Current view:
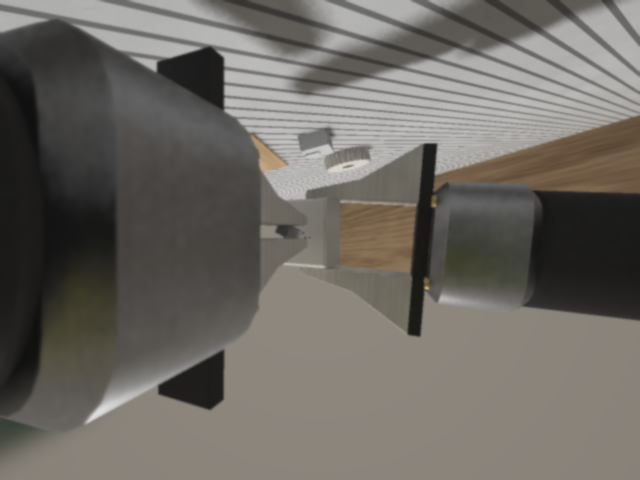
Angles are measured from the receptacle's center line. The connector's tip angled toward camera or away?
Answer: away

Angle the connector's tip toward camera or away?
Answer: toward

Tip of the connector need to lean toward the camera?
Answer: Yes

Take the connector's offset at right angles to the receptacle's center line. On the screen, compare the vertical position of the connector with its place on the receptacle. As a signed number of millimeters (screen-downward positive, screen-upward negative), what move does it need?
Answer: +3.0 mm
